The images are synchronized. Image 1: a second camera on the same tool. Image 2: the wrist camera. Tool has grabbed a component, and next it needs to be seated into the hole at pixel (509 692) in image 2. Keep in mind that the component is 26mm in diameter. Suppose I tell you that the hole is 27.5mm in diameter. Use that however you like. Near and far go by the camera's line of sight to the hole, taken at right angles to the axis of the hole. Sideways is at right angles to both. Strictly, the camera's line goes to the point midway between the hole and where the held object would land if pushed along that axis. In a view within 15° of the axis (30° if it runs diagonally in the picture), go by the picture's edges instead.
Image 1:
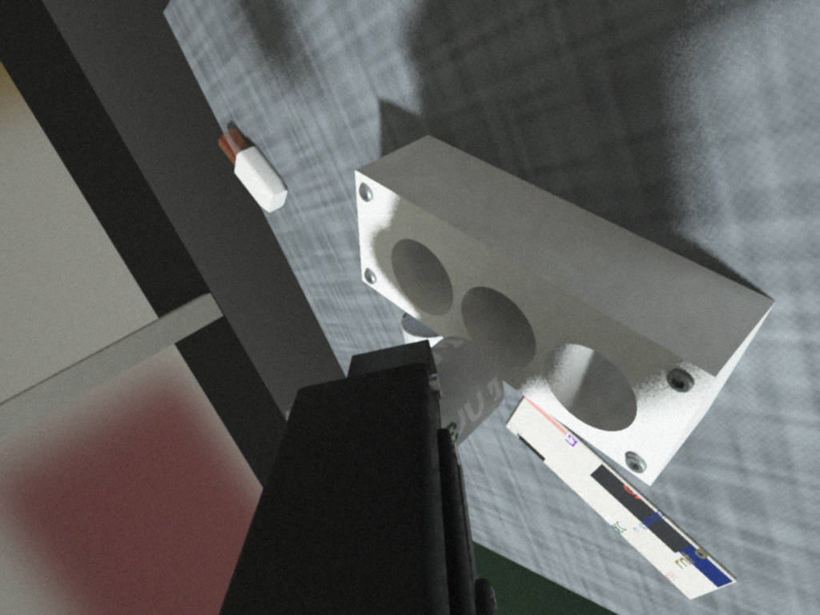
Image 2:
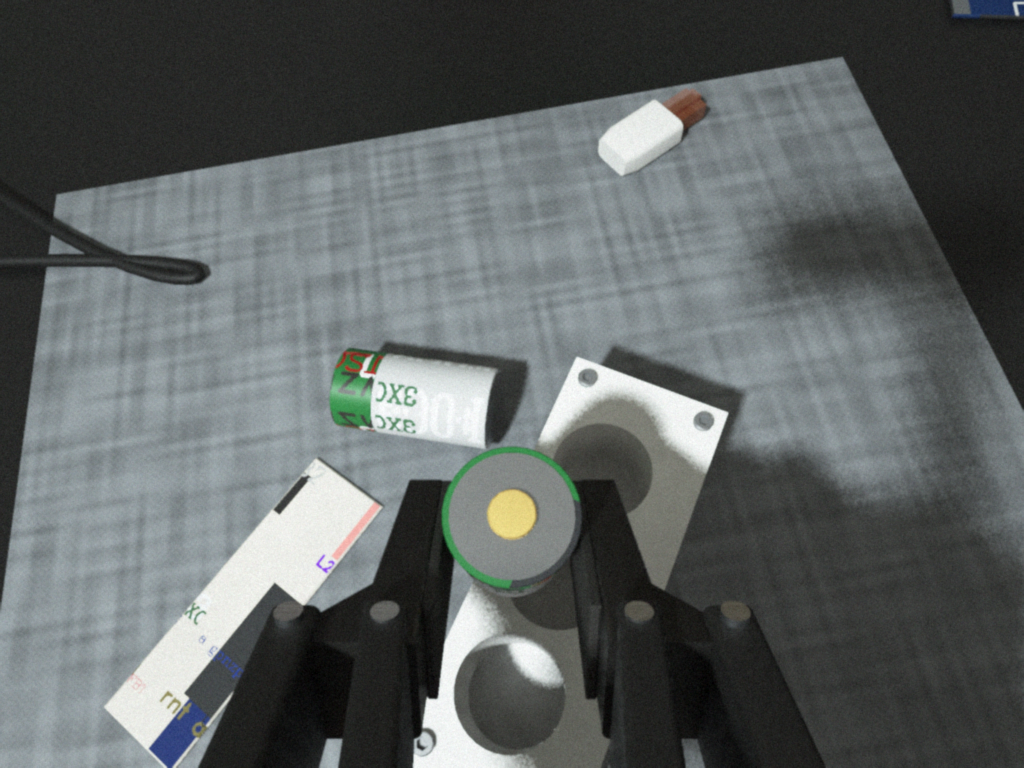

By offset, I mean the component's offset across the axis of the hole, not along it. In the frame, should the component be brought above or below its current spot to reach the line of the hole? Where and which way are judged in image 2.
Below
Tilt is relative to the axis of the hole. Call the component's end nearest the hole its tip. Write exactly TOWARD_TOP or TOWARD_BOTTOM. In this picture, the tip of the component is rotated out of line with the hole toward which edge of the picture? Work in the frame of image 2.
TOWARD_TOP
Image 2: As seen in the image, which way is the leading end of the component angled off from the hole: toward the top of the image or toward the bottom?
top
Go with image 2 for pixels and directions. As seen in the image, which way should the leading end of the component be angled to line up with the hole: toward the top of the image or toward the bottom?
bottom
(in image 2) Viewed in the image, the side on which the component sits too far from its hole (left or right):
Right
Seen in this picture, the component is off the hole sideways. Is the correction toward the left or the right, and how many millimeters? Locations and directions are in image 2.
Toward the left, 1.4 mm
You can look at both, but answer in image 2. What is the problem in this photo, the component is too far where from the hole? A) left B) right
B
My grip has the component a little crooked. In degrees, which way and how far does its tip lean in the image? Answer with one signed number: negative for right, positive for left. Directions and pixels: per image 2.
4°
